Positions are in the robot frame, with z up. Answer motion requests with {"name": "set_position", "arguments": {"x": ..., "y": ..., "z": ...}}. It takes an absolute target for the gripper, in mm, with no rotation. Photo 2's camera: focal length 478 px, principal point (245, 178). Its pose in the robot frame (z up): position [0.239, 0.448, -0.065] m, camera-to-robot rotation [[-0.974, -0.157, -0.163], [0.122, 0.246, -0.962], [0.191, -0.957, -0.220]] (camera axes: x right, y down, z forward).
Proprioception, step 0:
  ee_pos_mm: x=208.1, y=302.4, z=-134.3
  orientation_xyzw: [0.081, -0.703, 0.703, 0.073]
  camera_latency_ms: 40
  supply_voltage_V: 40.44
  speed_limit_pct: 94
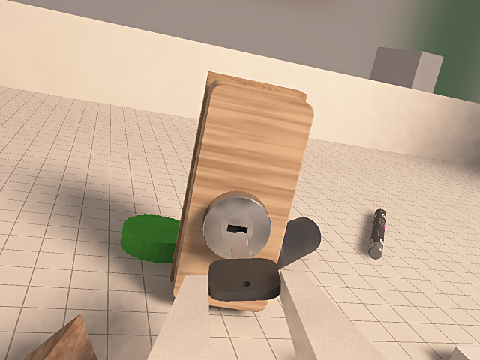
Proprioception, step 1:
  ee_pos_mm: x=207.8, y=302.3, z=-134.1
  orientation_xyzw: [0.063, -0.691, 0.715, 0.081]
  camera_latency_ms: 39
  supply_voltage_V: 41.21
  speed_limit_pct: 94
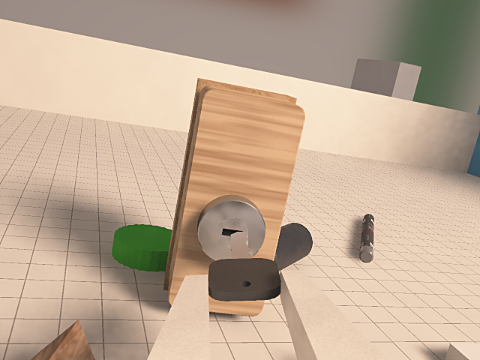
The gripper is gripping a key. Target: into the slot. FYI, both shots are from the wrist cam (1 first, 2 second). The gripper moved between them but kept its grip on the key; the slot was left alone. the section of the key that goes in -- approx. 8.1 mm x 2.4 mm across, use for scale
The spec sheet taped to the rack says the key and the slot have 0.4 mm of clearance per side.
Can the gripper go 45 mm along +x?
{"name": "set_position", "arguments": {"x": 252.8, "y": 302.3, "z": -134.1}}
